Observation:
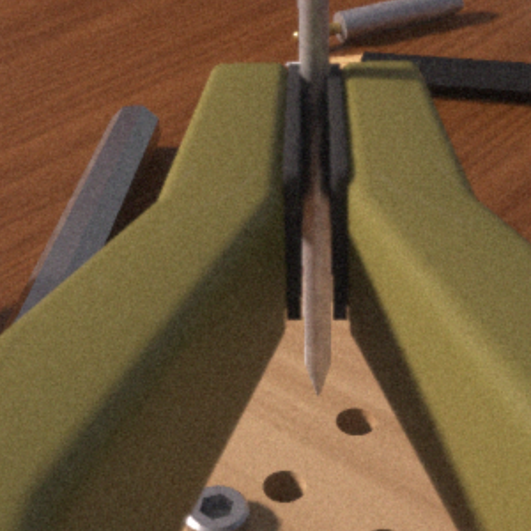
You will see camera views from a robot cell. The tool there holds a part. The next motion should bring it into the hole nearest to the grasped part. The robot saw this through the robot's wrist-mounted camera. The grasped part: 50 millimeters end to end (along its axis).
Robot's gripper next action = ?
Shift the part 4 mm left and 1 mm toward the camera. Then slide it straight in.
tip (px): (318, 394)
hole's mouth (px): (284, 486)
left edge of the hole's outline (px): (262, 486)
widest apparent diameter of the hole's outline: 44 px
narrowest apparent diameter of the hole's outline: 32 px
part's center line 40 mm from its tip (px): (314, 44)
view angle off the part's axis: 51 deg
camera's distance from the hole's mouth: 12.4 cm
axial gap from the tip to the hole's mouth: 12 mm
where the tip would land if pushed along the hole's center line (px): (318, 479)
